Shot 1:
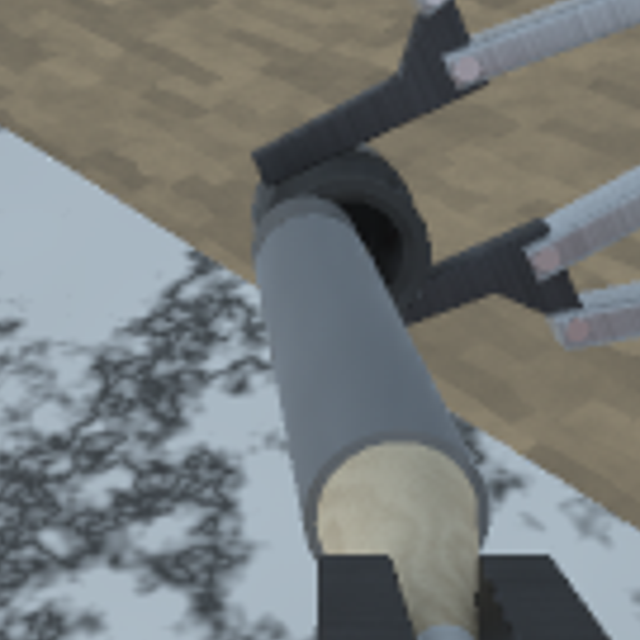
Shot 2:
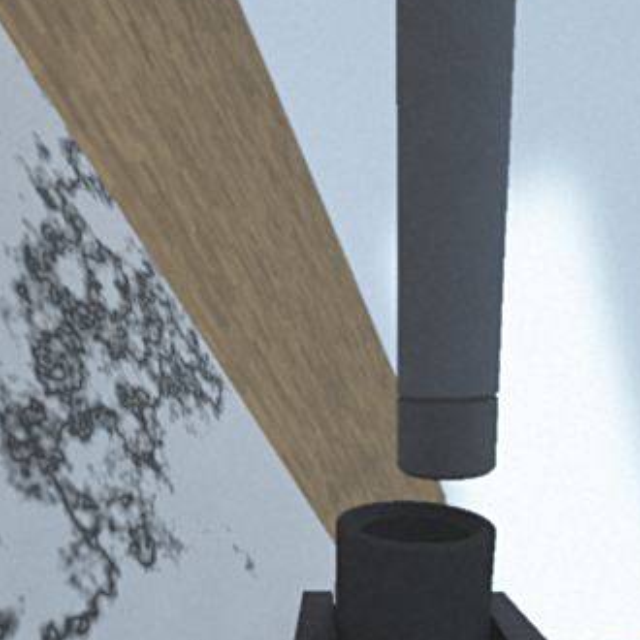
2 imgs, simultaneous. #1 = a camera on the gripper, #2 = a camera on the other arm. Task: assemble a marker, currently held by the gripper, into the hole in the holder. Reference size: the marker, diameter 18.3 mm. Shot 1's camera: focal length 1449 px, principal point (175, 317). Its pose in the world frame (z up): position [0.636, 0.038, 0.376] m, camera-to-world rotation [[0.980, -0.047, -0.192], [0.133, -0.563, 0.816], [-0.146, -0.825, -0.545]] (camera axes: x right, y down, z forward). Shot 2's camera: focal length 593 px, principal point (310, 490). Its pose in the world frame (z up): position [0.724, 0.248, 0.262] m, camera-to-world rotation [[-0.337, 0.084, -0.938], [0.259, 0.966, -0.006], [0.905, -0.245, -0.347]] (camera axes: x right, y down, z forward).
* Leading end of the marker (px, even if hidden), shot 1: (304, 248)
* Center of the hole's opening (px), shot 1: (350, 256)
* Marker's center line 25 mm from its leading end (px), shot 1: (317, 286)
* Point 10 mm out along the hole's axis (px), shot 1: (355, 269)
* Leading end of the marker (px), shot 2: (445, 470)
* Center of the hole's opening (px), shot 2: (414, 521)
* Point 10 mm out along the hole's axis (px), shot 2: (417, 467)
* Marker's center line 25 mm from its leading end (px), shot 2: (448, 333)
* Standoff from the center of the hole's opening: 7.9 mm
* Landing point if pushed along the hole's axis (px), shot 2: (443, 511)
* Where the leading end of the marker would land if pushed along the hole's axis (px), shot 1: (301, 239)
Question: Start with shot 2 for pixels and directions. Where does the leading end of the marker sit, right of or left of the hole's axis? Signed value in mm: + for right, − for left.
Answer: 5.1
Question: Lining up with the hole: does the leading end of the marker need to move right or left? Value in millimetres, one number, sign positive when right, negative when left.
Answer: -5.1
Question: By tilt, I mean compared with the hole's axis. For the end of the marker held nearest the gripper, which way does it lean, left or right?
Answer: left
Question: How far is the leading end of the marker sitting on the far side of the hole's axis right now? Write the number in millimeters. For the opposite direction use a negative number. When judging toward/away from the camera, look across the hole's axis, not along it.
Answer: 7.7
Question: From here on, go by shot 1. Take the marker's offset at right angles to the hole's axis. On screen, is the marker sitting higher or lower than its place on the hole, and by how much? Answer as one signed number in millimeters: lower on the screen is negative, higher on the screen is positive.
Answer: +3.2 mm
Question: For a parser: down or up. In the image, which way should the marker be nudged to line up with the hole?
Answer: down
